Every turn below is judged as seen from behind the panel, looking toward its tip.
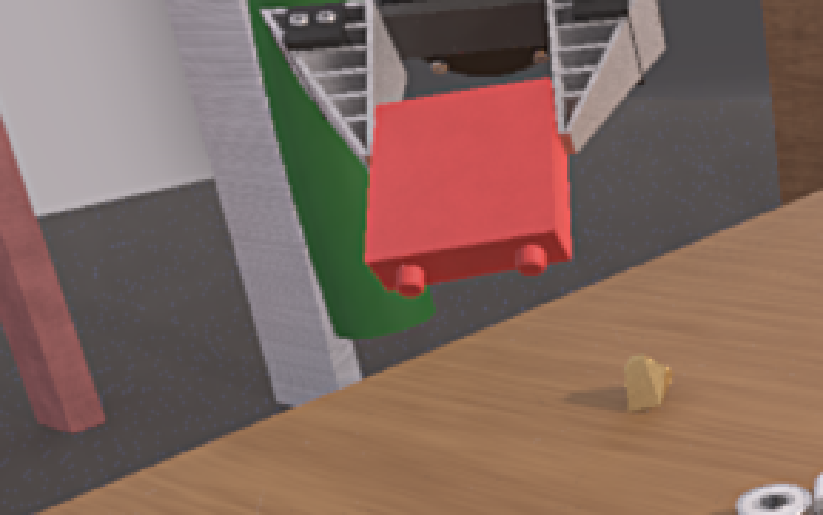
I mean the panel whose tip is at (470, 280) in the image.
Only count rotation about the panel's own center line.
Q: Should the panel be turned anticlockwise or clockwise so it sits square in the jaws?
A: Anticlockwise
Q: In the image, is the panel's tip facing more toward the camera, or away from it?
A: Toward
